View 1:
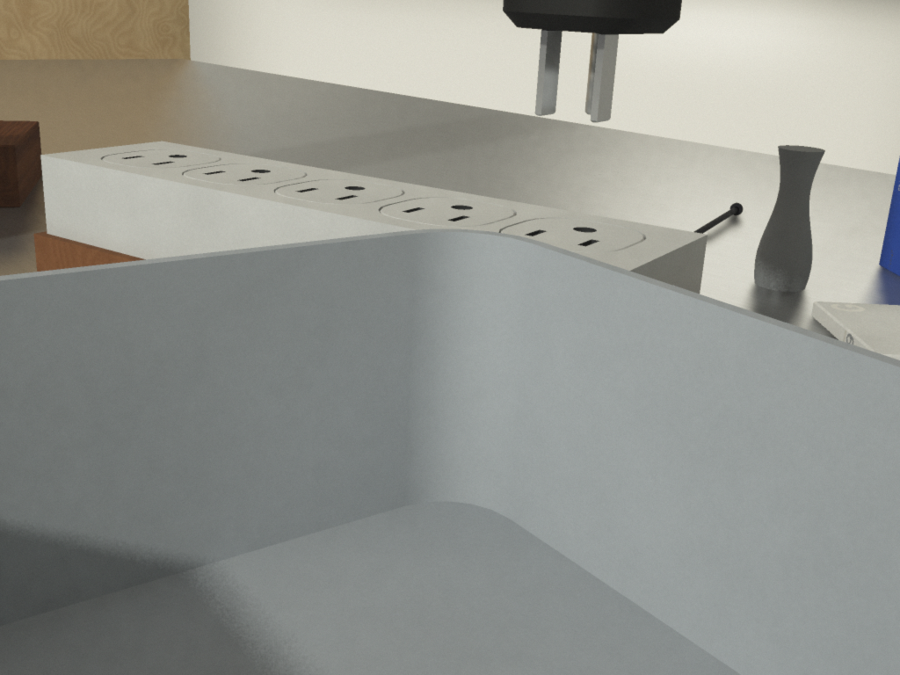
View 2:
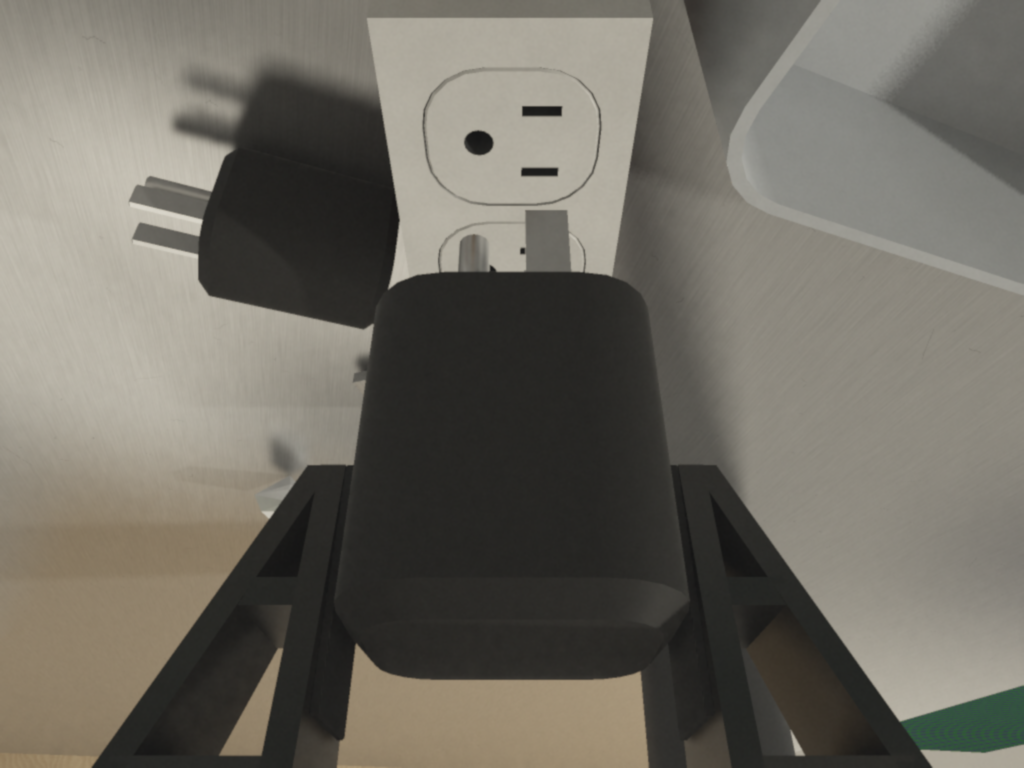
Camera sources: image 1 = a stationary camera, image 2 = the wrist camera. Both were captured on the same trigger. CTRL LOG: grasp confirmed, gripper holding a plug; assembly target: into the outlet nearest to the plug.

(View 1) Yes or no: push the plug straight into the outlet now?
Yes. It's lined up and straight, so guide it straight in.
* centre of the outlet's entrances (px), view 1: [572, 233]
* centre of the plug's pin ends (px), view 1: [583, 116]
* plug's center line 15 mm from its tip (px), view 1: [590, 42]
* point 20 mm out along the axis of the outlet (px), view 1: [581, 141]
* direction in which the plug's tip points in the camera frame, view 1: [-0.05, 0.95, 0.32]
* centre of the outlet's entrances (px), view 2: [511, 143]
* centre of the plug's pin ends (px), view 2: [512, 243]
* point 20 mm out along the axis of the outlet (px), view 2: [511, 220]
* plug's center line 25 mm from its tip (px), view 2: [512, 370]
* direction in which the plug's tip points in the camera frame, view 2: [0.00, -0.81, 0.58]
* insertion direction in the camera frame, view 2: [0.00, -0.82, 0.58]
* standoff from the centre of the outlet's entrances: 0.0252 m
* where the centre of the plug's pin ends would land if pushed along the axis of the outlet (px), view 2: [511, 143]
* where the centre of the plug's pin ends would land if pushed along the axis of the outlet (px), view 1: [572, 233]
